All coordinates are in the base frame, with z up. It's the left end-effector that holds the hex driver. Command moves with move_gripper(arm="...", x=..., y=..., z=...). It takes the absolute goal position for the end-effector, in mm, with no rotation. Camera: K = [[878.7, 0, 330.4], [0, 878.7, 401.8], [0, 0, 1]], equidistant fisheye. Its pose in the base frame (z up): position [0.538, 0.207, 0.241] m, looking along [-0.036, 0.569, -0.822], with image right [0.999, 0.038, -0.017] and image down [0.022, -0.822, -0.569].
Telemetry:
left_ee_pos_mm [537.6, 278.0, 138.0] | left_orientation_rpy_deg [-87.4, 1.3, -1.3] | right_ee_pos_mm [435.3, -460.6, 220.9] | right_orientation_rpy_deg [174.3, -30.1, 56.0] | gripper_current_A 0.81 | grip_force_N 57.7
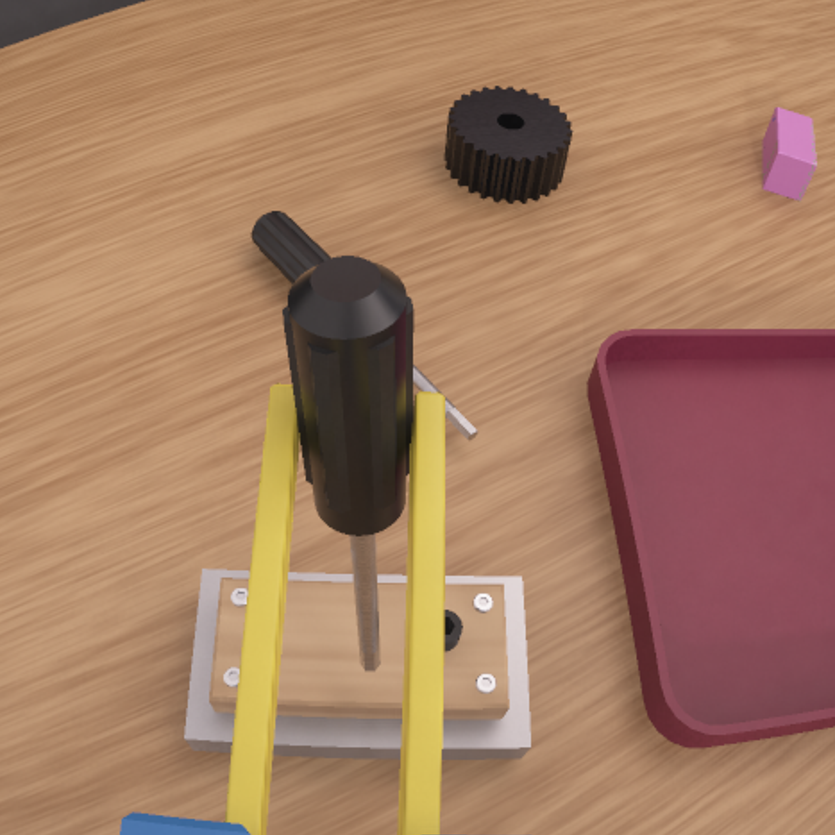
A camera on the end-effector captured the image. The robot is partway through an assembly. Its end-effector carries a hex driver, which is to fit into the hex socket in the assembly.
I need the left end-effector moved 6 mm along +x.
move_gripper(arm="left", x=543.6, y=278.0, z=138.0)
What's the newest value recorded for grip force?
57.7 N
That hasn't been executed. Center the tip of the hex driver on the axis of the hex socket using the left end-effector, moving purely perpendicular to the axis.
move_gripper(arm="left", x=554.1, y=288.2, z=138.0)
